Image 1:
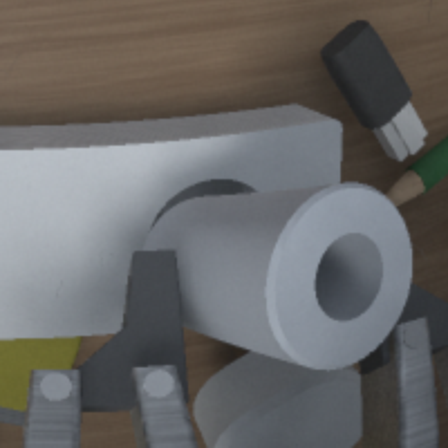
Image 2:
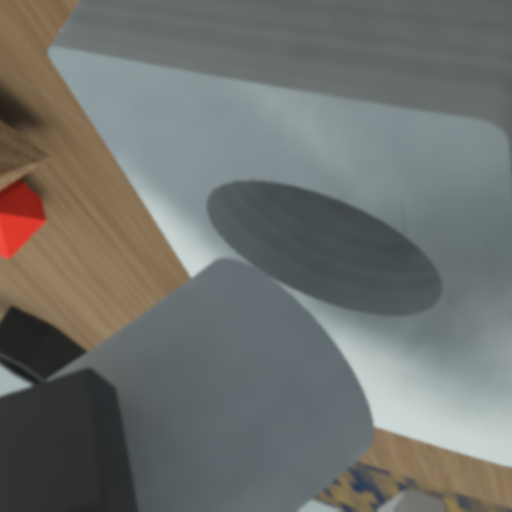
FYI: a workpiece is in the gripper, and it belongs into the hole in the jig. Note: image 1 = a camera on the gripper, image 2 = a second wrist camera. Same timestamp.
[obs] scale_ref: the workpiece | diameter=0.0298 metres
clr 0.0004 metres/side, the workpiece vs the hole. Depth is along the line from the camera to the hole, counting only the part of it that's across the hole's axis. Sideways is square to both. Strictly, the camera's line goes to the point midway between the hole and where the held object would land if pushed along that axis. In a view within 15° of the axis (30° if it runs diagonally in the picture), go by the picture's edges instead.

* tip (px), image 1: [204, 262]
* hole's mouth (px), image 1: [211, 238]
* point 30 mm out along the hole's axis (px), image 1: [258, 297]
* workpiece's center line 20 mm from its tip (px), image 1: [257, 269]
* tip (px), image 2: [285, 359]
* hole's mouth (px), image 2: [321, 253]
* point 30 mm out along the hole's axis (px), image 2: [193, 488]
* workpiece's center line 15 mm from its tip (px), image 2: [182, 440]
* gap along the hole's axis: 12 mm
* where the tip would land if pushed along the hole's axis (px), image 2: [329, 272]
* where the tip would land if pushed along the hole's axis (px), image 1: [190, 241]
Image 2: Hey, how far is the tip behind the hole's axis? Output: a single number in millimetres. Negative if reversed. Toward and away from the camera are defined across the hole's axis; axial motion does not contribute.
5
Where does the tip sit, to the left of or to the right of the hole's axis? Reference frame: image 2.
right
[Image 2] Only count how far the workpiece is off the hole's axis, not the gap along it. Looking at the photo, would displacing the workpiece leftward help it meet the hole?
Yes
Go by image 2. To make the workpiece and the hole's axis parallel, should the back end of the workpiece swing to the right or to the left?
right
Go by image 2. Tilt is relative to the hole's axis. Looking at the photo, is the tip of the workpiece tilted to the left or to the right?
To the right.
